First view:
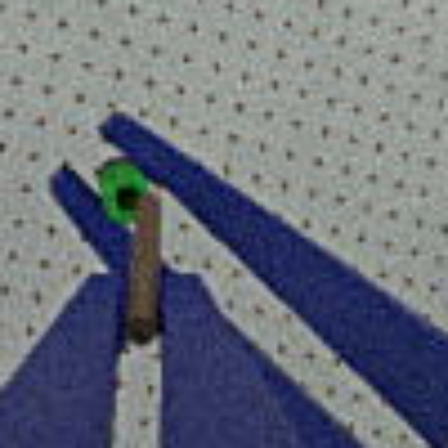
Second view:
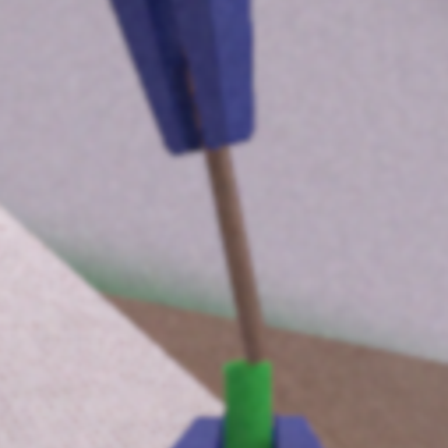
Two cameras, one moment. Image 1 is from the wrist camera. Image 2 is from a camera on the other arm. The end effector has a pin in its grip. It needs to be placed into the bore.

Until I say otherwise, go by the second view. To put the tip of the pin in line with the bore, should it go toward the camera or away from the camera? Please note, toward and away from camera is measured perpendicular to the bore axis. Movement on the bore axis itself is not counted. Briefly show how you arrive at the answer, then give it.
Tip at [258, 360], bore at [247, 363]
Gap along the axis ≈ 1.0 mm
Pushed straight in, it lands at [258, 366]
Its miss has a component of 3.1 px toward the camera
Scale that way ≈ 1.12 px/mm
Offset = 3.1 / 1.12 = 2.8 mm
Answer: away

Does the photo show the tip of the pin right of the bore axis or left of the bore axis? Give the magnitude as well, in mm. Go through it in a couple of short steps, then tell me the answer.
Tip at [258, 360], bore at [247, 363]
Gap along the axis ≈ 1.0 mm
Pushed straight in, it lands at [258, 366]
Its miss has a component of 11.2 px right
Scale that way ≈ 6.0 px/mm
Offset = 11.2 / 6.0 = 1.9 mm
Answer: right, 1.9 mm
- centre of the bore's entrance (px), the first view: [128, 200]
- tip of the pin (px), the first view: [149, 203]
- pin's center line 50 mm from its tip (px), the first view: [141, 324]
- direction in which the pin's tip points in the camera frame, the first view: [0.00, -0.39, 0.92]
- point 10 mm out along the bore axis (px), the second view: [246, 304]
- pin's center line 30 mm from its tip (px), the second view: [222, 180]
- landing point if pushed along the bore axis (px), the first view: [148, 202]

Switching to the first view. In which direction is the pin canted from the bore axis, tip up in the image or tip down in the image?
up

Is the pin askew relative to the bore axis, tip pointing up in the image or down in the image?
up
